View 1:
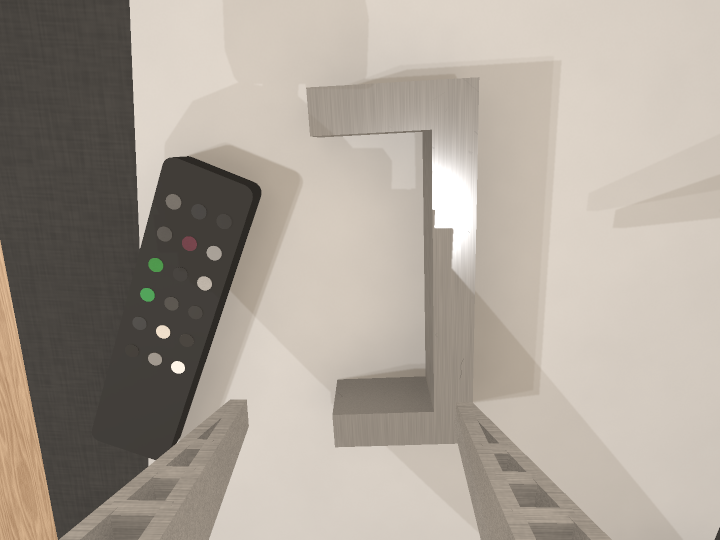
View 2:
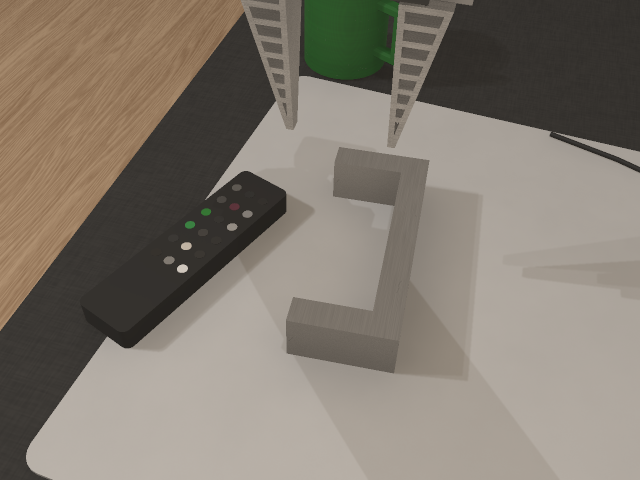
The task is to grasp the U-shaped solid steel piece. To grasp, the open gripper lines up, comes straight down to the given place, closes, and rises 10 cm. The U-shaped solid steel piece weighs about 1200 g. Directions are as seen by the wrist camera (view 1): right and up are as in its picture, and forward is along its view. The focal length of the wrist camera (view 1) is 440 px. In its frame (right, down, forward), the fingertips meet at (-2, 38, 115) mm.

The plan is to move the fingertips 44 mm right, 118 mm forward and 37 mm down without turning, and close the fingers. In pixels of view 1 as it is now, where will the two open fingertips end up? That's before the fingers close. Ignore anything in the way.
(386, 410) and (489, 411)

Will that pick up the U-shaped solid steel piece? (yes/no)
no

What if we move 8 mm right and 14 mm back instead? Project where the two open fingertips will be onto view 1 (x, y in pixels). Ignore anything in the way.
(268, 432) and (504, 435)

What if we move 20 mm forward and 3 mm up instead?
(264, 381) and (440, 384)

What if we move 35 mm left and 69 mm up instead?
(112, 148) and (318, 148)

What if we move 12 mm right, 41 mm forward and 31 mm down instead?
(309, 462) and (462, 464)

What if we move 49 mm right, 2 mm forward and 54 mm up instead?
(431, 208) and (636, 209)

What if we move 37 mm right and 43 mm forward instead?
(380, 374) and (531, 375)

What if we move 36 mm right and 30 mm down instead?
(385, 525) and (594, 529)
